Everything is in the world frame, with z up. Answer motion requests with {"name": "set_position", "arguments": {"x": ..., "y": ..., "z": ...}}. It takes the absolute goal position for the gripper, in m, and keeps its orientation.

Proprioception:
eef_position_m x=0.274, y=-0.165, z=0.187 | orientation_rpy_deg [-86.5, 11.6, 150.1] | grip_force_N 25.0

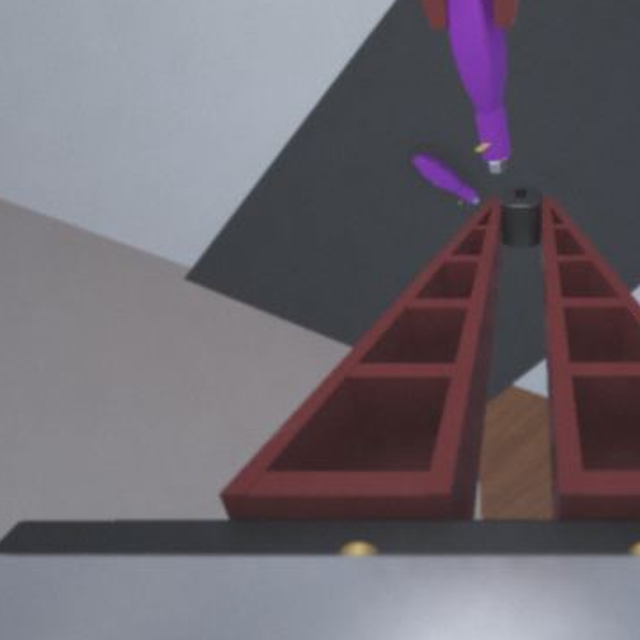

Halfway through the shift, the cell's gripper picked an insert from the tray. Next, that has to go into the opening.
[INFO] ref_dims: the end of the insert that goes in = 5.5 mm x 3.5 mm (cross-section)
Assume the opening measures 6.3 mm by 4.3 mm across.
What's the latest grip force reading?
25.0 N

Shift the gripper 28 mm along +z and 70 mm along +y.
{"name": "set_position", "arguments": {"x": 0.274, "y": -0.095, "z": 0.215}}
